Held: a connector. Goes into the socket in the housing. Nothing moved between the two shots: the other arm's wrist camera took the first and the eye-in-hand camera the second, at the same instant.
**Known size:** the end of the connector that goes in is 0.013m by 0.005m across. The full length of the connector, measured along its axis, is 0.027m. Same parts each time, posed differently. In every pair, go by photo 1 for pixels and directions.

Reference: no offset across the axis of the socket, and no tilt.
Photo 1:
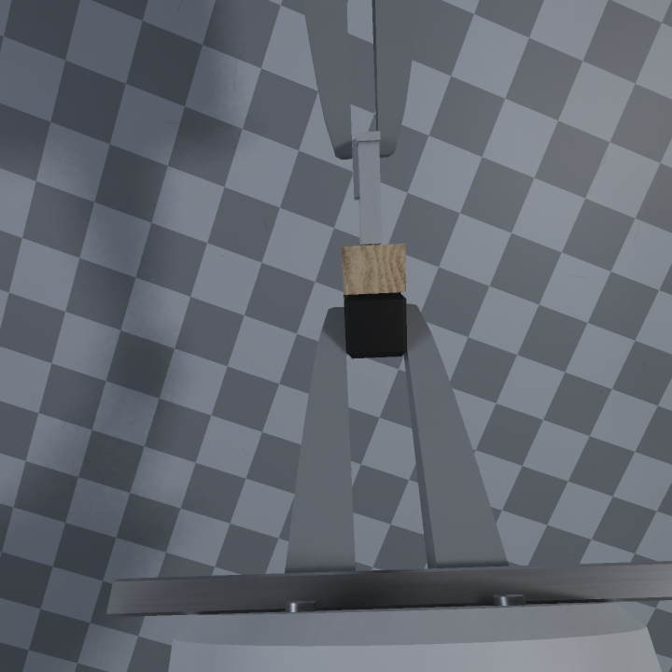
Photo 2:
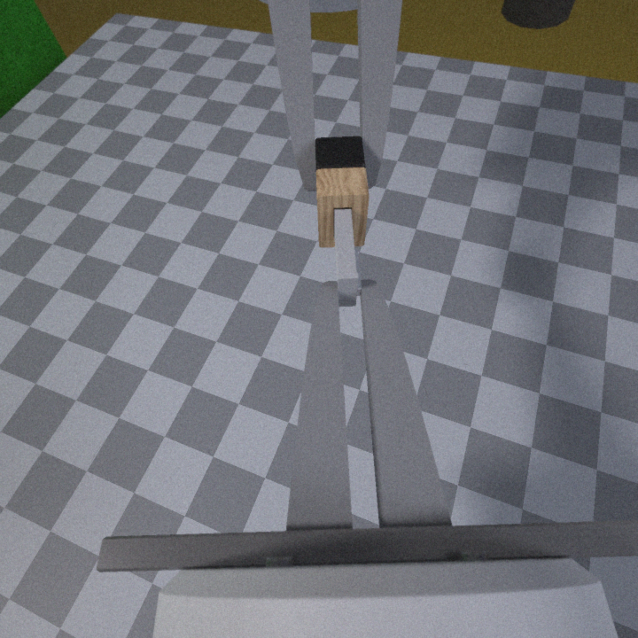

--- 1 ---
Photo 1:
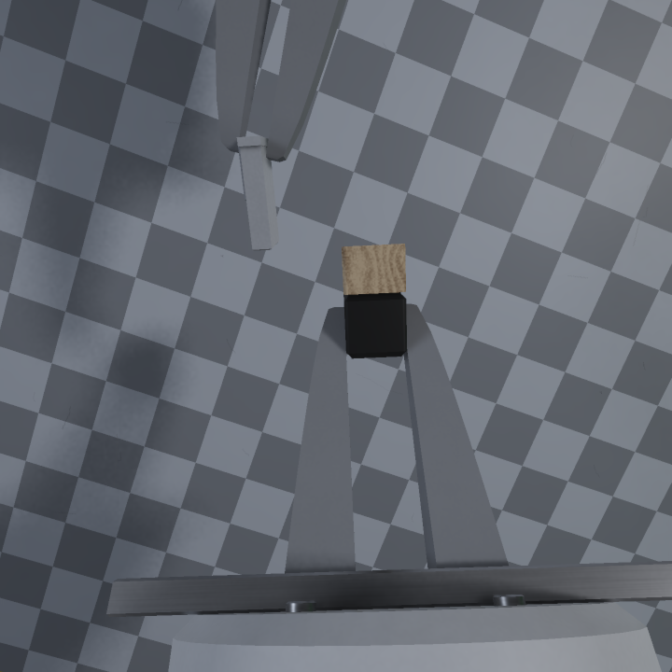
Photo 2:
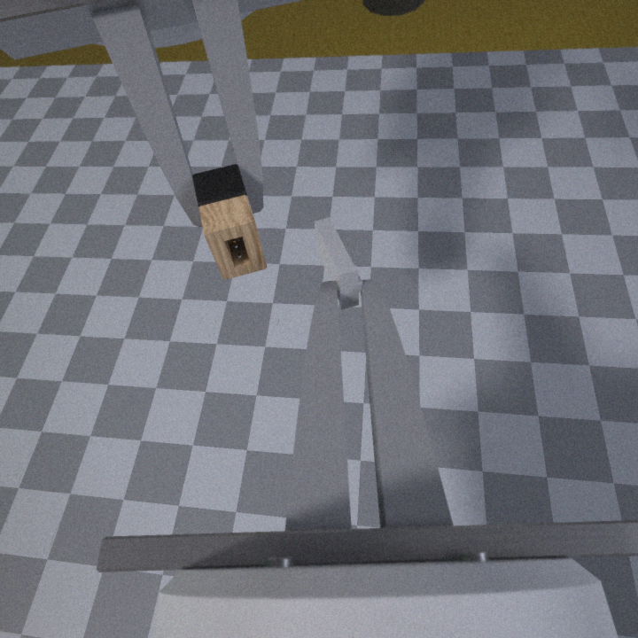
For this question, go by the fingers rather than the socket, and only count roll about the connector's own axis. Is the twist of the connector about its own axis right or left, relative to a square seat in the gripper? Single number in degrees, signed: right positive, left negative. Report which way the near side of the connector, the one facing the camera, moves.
2.8
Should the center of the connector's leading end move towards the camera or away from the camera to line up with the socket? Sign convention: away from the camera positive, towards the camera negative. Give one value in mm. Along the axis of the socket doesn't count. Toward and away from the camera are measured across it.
-2
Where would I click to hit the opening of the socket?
(370, 245)

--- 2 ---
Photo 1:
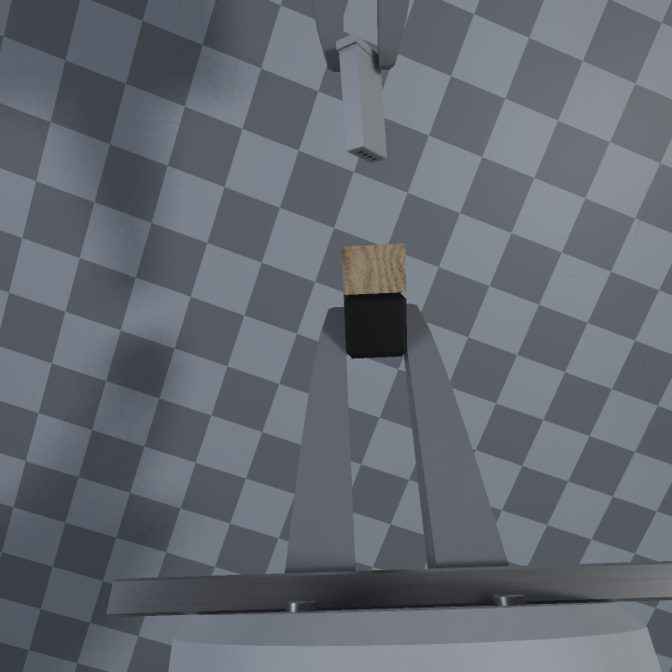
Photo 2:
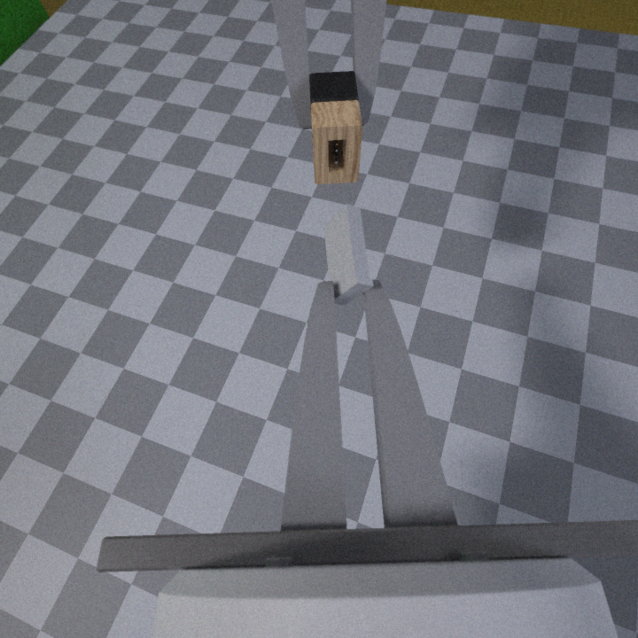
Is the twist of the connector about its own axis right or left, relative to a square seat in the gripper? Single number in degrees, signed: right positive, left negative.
-31.7
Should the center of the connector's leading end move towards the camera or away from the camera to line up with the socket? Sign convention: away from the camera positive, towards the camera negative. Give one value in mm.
-2
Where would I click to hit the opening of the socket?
(370, 245)

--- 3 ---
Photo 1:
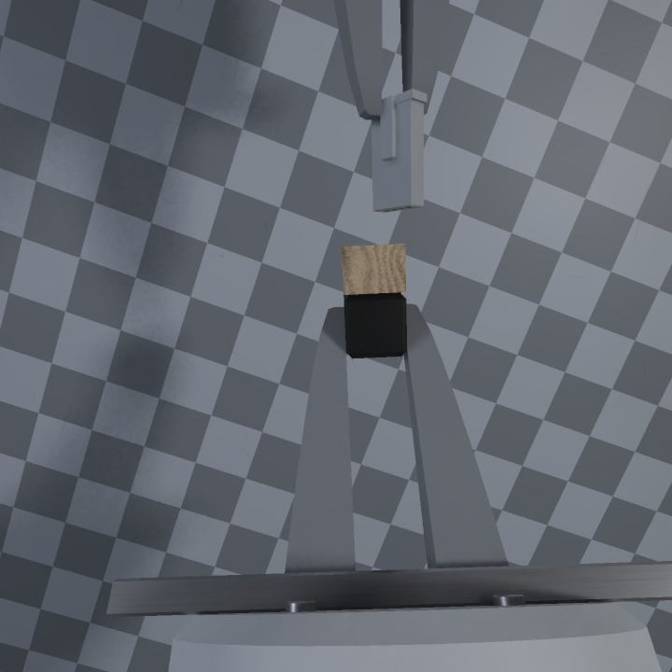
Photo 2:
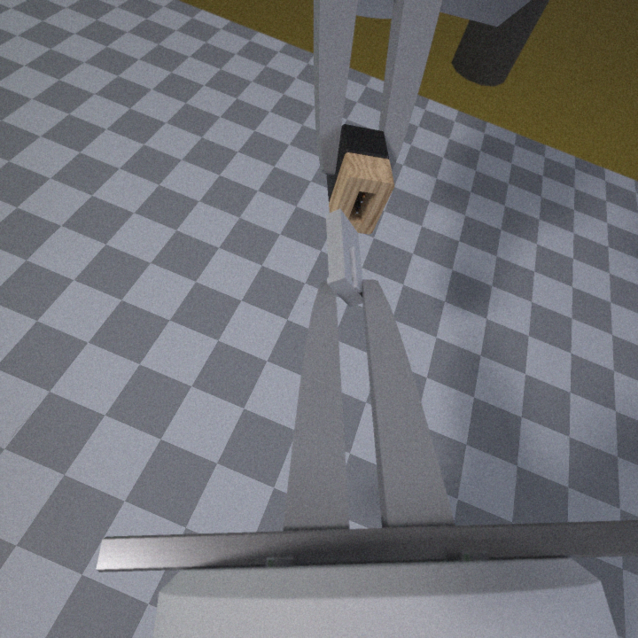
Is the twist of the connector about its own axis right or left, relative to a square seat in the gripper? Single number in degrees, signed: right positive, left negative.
27.6
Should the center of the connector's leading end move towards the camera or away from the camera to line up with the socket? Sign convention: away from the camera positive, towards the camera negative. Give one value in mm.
0
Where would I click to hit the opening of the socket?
(370, 245)

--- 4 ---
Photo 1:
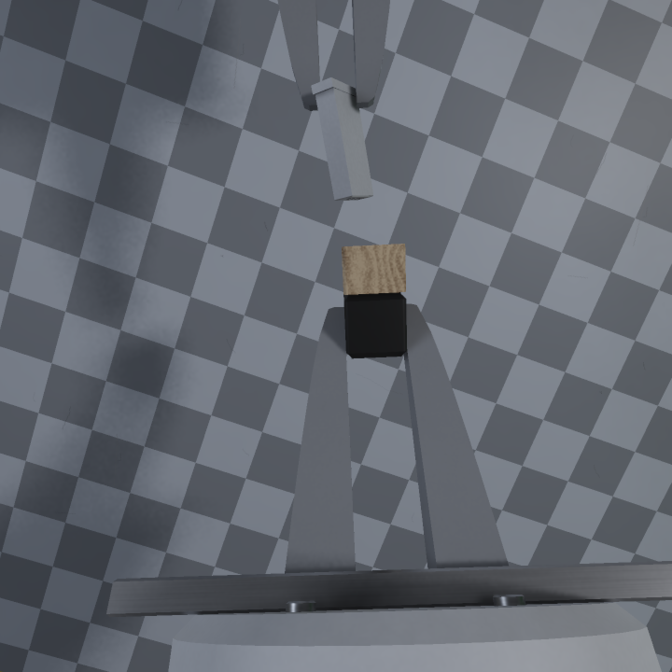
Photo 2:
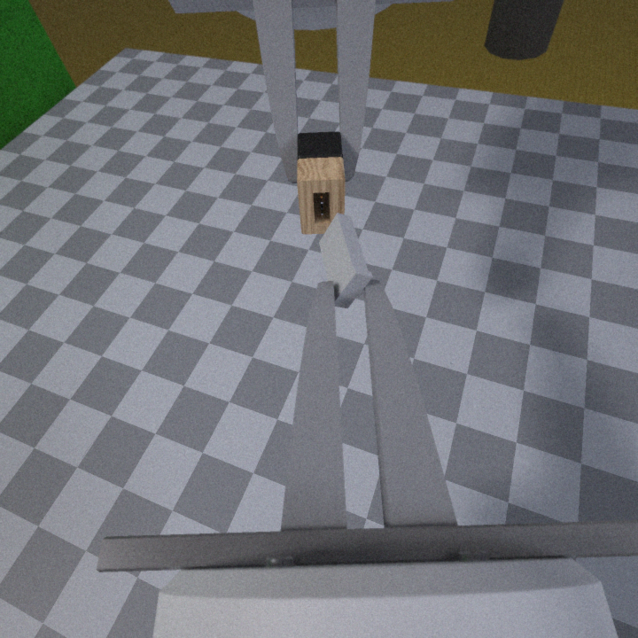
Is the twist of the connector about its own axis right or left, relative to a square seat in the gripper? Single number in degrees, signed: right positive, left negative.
-27.8
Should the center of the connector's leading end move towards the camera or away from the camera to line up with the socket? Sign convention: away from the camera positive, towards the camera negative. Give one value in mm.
2
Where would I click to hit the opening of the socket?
(370, 245)

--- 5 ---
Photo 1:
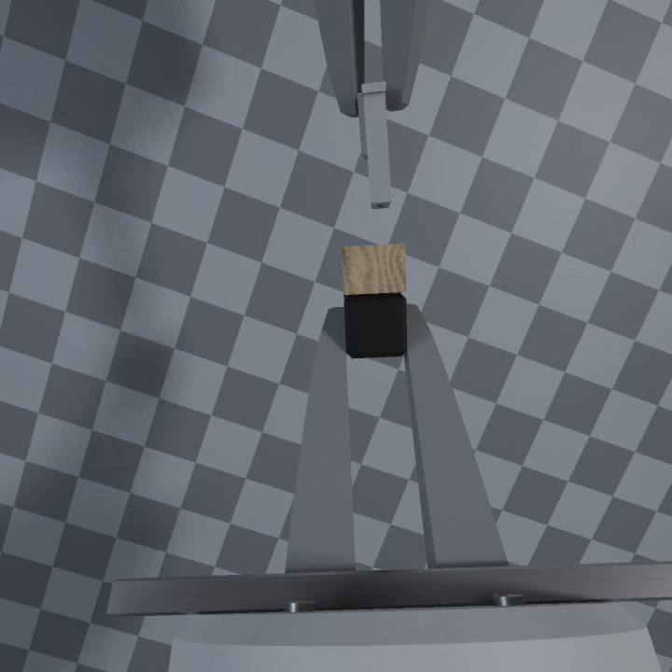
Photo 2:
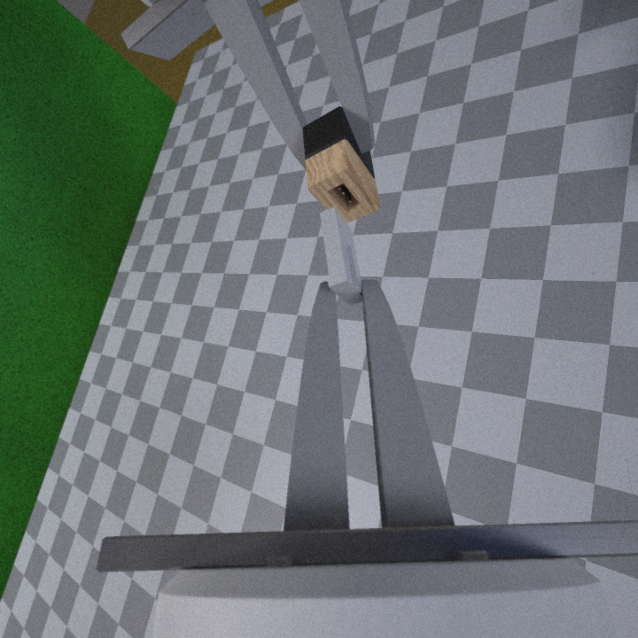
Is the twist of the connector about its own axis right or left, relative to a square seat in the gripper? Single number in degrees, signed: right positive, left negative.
25.6
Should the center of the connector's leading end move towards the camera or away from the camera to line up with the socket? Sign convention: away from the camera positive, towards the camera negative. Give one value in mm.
3
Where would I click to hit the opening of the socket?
(370, 245)
